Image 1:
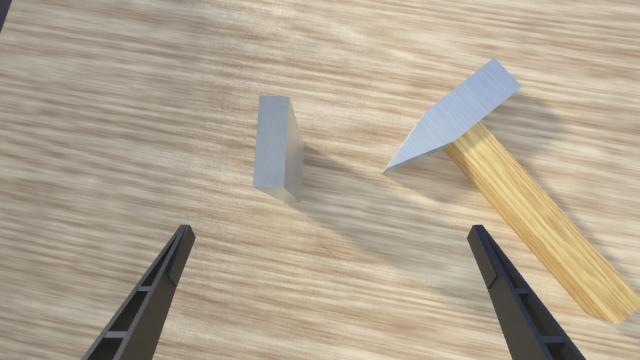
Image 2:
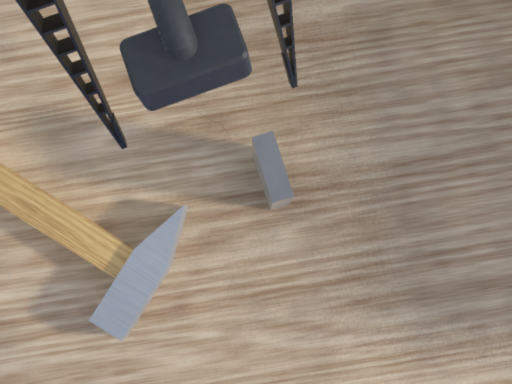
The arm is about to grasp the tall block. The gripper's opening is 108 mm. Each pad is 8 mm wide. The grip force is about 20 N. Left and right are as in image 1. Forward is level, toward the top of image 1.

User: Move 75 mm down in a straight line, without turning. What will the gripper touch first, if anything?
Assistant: Nothing
